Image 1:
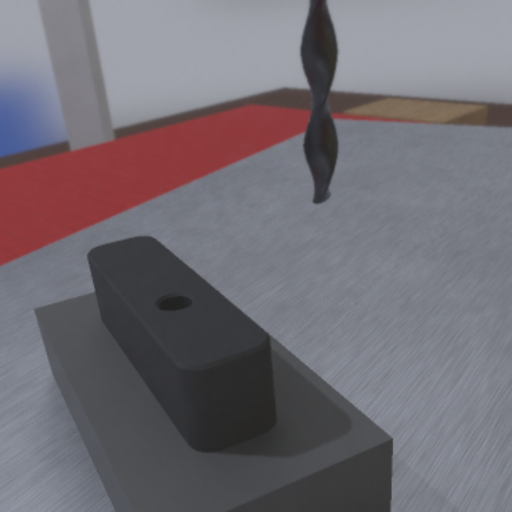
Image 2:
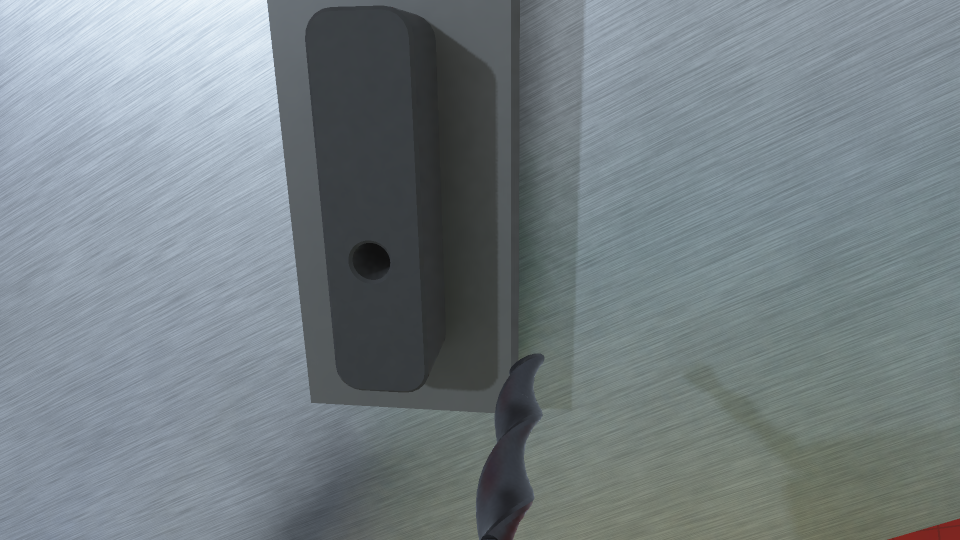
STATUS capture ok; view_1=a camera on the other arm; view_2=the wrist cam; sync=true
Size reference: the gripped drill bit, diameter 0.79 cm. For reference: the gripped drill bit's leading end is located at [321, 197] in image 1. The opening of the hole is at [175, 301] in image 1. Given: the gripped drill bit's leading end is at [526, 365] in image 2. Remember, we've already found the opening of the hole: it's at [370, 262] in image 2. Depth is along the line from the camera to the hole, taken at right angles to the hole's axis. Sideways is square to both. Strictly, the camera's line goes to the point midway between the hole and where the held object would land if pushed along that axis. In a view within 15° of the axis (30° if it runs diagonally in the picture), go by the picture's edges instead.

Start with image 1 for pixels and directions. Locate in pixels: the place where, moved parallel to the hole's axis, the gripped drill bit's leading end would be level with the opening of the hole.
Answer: [324, 280]
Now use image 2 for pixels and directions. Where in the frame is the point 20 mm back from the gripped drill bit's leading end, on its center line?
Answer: [516, 428]
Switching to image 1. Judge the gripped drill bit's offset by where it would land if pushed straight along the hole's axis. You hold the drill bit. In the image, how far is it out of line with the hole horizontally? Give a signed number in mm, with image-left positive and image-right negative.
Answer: -37.7 mm
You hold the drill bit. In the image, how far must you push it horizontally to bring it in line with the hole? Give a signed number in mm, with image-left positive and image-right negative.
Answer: +37.7 mm
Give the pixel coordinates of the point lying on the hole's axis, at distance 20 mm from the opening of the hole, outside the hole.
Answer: [162, 224]
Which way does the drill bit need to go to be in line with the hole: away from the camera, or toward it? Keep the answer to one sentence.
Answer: It needs to go toward the camera.
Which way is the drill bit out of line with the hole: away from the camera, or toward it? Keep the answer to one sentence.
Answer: It is out of line away from the camera.
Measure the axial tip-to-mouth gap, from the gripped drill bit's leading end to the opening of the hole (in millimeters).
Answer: 21.5 mm
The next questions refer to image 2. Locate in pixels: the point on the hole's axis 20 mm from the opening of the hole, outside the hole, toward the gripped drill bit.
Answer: [339, 293]
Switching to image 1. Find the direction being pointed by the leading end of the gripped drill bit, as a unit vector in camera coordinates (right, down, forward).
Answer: [0.08, 0.84, 0.54]
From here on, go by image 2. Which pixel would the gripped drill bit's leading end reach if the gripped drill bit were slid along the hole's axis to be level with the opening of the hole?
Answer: [532, 321]
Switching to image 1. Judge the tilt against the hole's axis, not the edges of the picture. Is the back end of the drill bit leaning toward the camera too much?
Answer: Yes
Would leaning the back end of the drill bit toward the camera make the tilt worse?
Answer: Yes
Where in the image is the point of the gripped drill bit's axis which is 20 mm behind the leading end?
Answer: [320, 110]
